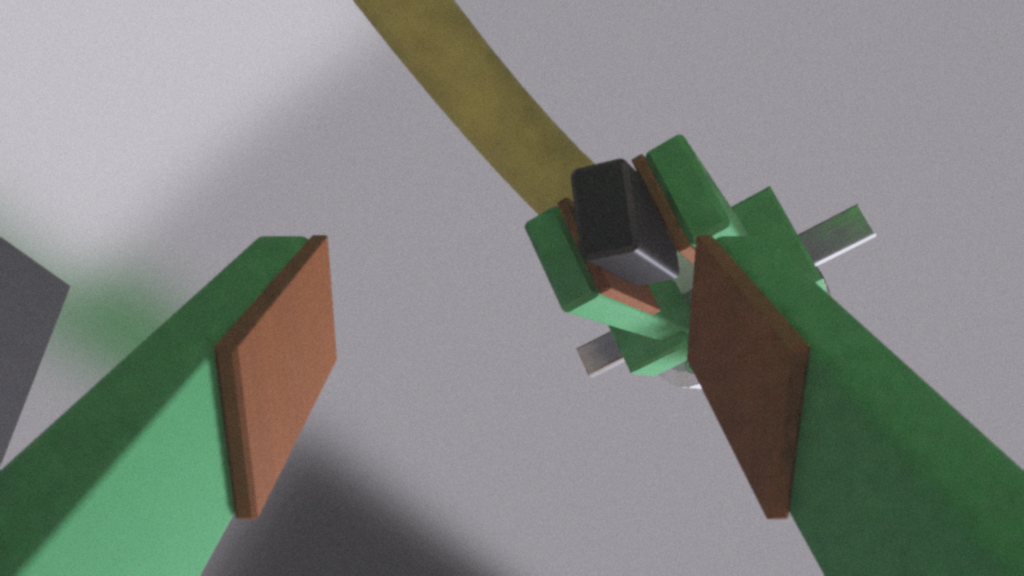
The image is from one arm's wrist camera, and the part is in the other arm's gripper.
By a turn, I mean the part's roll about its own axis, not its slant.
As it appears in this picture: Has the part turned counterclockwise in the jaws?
no
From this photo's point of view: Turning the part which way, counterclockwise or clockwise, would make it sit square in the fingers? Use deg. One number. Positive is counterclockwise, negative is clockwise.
18
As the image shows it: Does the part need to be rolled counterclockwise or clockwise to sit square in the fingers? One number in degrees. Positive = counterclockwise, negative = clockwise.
18
